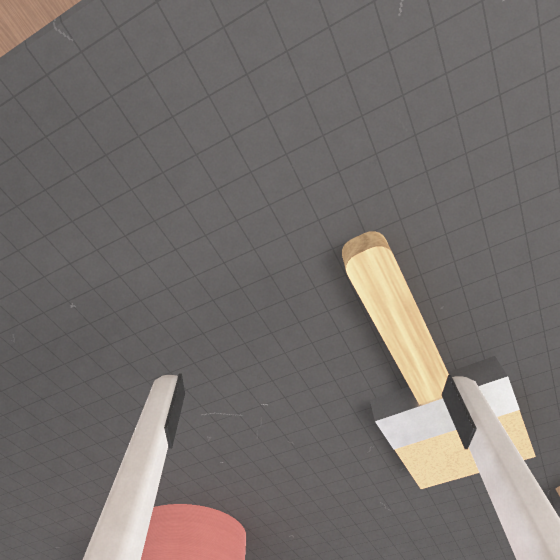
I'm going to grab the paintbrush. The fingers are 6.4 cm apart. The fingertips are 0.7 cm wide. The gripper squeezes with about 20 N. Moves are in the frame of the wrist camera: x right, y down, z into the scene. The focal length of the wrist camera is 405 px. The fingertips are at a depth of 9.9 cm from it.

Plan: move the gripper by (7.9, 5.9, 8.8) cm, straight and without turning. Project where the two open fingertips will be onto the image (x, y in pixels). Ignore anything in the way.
(399, 462) and (537, 462)

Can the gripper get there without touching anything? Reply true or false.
true

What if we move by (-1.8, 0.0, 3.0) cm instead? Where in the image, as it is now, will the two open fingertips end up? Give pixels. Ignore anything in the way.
(150, 359) and (350, 360)

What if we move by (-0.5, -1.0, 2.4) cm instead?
(187, 329) and (396, 330)

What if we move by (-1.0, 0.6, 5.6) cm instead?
(193, 360) and (360, 361)

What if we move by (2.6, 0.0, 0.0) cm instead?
(289, 383) and (549, 385)

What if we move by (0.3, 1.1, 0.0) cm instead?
(195, 428) and (455, 429)

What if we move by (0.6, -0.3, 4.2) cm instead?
(230, 342) and (413, 343)
